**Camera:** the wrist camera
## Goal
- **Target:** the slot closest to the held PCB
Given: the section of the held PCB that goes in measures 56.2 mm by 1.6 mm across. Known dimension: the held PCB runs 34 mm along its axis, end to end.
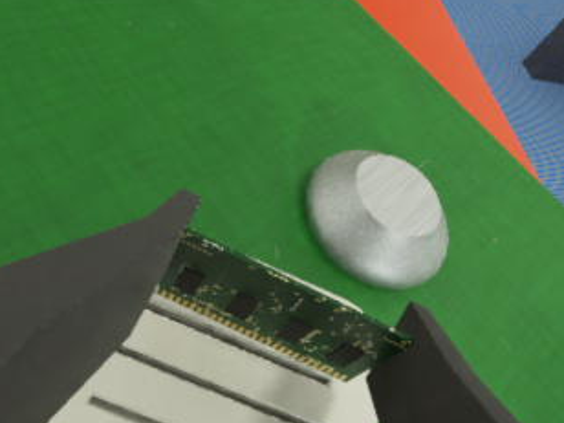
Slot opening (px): (235, 342)
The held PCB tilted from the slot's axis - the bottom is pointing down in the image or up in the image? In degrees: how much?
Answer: 2° up
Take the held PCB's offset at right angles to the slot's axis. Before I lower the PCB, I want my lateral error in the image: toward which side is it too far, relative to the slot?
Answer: The right.
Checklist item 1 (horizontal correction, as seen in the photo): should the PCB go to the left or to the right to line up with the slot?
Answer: Left
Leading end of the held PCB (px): (252, 336)
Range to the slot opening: 15.4 cm
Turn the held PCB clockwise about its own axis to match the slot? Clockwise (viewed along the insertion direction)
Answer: No
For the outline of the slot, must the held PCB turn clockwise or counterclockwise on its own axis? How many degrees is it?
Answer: 2° counterclockwise
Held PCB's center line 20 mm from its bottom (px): (279, 309)
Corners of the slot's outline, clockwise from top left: (140, 297), (329, 377), (328, 384), (137, 304)
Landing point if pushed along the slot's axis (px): (247, 341)
